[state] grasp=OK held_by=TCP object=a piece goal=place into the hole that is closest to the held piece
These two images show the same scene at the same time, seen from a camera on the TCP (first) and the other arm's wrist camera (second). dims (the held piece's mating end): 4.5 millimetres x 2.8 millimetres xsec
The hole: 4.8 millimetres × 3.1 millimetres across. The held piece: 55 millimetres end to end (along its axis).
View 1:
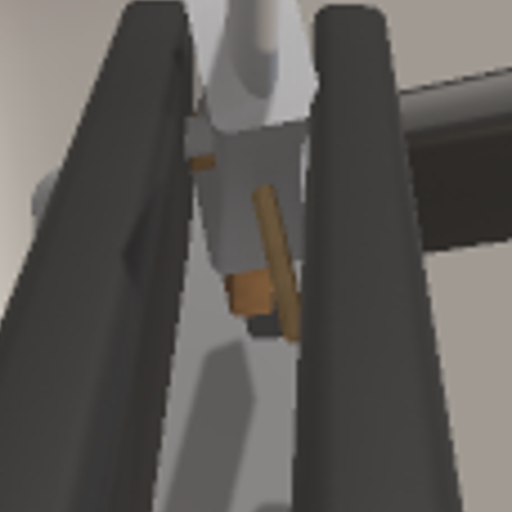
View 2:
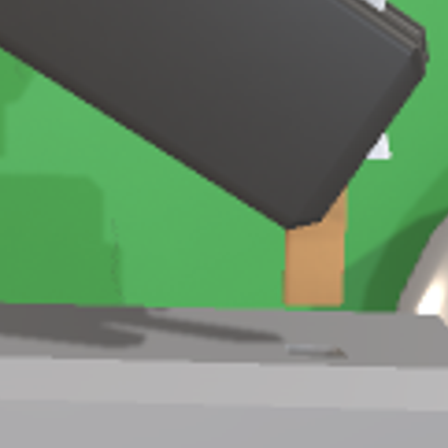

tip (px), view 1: (245, 287)
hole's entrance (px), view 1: (265, 306)
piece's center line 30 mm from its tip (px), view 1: (252, 22)
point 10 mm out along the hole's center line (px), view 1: (268, 229)
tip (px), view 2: (310, 301)
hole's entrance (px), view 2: (313, 350)
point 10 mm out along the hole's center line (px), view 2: (319, 223)
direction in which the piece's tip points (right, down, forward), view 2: [-0.02, 1.00, 0.10]
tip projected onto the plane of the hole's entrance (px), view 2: (308, 345)
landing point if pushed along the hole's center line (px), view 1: (244, 313)
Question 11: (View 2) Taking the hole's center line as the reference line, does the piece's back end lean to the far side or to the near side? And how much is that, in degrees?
0°
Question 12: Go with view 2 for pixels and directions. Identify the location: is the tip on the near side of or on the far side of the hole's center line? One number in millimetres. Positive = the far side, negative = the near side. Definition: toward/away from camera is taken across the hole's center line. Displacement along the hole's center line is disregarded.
1.4
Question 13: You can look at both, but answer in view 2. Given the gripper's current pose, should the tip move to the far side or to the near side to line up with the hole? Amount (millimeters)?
near side, 1.4 mm
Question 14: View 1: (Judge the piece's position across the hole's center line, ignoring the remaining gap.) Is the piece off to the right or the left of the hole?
It's off to the left.
